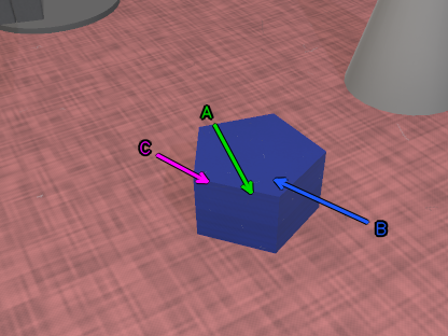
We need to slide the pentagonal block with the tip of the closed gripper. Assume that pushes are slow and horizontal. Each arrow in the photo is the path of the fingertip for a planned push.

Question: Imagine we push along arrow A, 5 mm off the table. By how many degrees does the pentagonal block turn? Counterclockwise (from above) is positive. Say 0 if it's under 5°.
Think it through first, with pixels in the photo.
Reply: The push goes from (214, 125) to (250, 192).
In the photo, it goes mostly down.
The center of mass is at (253, 180). Projected to the push's height, it's at (253, 197).
The push's line passes through the center of mass.
Pushing down, through the center of mass, slides it with almost no turn.
Answer: 0
